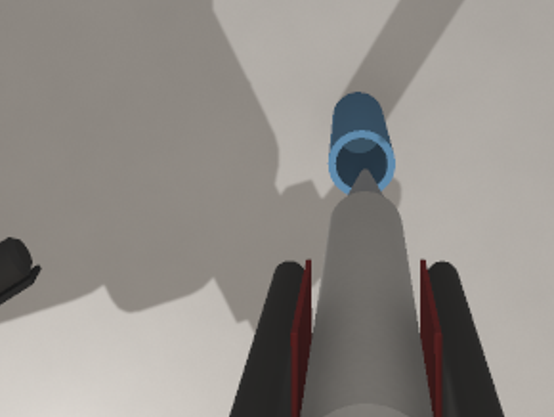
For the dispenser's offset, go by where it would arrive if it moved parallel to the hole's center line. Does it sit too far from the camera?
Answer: Yes.
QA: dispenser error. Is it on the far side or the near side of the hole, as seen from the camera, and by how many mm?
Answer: Far side, 1 mm
